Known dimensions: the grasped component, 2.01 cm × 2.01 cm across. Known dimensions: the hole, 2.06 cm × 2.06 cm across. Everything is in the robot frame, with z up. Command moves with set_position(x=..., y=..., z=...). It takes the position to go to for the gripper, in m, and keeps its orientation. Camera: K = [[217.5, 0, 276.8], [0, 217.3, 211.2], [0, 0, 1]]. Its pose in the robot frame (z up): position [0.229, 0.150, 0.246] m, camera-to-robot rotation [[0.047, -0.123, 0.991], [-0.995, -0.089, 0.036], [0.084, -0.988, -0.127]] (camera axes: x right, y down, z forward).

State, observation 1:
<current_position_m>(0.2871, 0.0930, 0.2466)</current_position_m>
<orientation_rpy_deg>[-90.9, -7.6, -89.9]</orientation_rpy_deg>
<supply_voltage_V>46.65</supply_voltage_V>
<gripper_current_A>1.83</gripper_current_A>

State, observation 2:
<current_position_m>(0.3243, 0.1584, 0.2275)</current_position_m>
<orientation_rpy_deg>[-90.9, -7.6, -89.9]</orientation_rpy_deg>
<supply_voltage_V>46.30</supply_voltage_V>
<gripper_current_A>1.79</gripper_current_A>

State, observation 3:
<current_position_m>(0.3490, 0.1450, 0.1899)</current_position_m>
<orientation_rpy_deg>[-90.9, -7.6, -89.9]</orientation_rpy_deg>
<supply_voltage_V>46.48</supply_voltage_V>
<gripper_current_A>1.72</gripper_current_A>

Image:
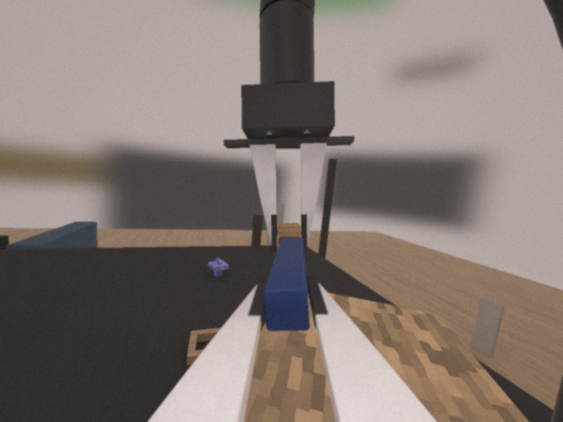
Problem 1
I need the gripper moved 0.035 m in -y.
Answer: set_position(x=0.3490, y=0.1100, z=0.1899)
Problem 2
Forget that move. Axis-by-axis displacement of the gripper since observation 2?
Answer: (0.0247, -0.0134, -0.0376)
